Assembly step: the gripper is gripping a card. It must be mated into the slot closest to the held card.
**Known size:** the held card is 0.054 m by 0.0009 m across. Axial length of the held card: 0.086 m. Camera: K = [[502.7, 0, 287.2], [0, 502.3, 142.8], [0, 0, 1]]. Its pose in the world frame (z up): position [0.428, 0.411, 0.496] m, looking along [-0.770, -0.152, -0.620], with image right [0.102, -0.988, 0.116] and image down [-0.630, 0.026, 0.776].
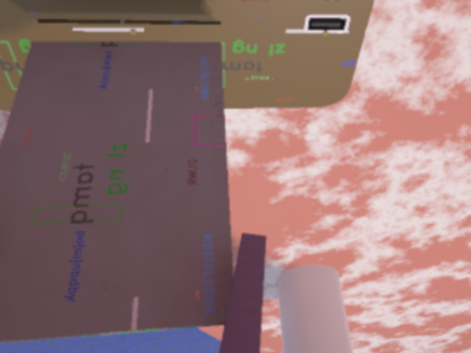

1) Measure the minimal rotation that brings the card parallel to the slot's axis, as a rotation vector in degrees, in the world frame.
[0, 0, 0]

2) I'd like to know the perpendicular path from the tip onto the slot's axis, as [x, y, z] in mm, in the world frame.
[0.0, 0.0, 0.0]

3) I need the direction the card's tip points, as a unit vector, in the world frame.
[0.00, 0.00, -1.00]

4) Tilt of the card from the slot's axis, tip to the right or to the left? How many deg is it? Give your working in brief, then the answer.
Tip at [129, 42]
50 mm back along its center line: [112, 180]
If it were straight, that would be at [112, 180]
The difference has a component of 0.2 px to the right
At about 4.48 px/mm, that's 0.2 / 4.48 = 0.0 mm
Its tail end leans asin(0.0 / 50) = 0° that way
Answer: 0°

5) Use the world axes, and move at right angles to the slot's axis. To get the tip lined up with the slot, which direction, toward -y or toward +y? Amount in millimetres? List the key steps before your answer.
Move to the right ≈ 0.0 mm, along [-0.22, -0.98, 0.00]
Move further from the camera ≈ 0.0 mm, along [-0.98, 0.22, 0.00]
y: 0.0 × -0.98 + 0.0 × 0.22 = 0.0 mm
Answer: 0.0 mm
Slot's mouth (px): [131, 22]
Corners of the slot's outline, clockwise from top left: [39, 18], [218, 20], [218, 25], [41, 23]
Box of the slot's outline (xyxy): [39, 18, 218, 25]
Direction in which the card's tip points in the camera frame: [-0.12, -0.78, 0.62]
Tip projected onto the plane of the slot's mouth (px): [131, 22]
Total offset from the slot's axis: 0.0 mm
